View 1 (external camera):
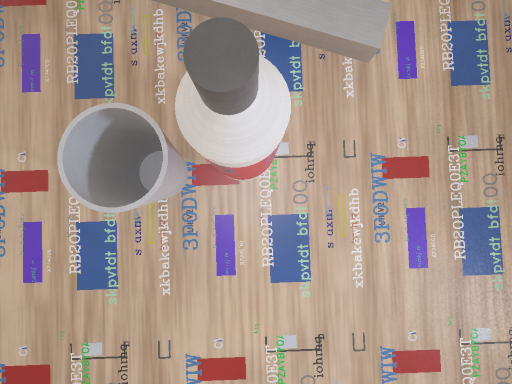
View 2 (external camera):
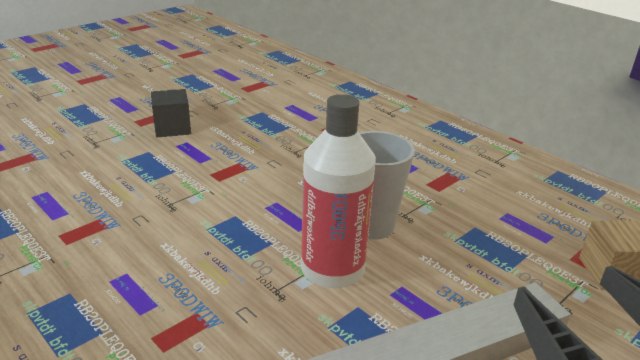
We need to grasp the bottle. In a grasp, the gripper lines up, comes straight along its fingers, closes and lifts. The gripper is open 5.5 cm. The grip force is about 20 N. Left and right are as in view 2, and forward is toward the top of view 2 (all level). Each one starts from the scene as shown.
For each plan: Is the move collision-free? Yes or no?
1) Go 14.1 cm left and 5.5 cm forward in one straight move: Yes
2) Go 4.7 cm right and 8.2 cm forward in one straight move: Yes
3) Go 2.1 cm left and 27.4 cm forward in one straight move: Yes
